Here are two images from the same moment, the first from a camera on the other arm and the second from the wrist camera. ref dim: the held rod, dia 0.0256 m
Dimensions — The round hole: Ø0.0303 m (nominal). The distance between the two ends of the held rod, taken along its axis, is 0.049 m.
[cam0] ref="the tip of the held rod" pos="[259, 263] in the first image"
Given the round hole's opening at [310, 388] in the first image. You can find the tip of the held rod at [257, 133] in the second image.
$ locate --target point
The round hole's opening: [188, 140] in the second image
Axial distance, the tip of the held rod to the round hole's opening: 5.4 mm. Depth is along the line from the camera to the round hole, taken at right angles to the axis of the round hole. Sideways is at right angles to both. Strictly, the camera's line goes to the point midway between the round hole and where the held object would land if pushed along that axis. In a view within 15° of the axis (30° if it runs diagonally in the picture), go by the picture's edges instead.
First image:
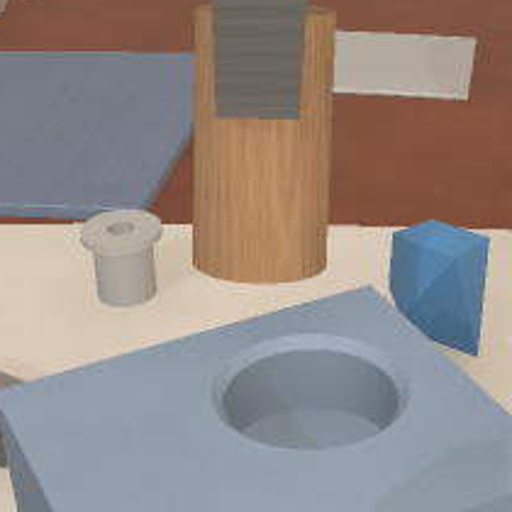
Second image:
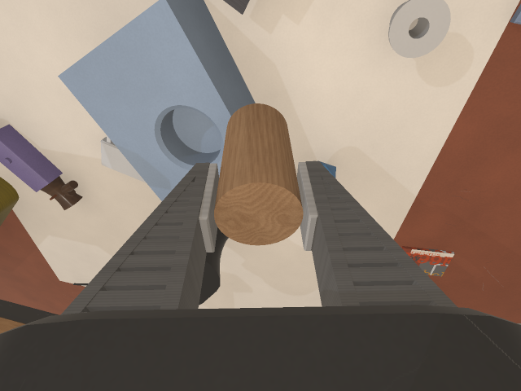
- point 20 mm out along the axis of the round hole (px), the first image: [308, 287]
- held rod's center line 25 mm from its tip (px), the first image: [262, 135]
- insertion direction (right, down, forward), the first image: [0.02, 0.81, 0.59]
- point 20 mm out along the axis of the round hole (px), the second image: [170, 162]
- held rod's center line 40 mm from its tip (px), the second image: [258, 196]
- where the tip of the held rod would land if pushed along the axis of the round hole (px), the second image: [259, 127]
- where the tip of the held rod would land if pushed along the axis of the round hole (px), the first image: [260, 287]

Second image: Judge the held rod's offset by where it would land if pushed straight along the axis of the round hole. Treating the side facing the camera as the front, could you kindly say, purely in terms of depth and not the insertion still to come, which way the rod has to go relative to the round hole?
Toward the back

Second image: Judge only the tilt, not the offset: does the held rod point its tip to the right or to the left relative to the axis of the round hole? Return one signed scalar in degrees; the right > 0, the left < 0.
-12

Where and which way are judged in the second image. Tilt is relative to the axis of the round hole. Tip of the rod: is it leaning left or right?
Left.
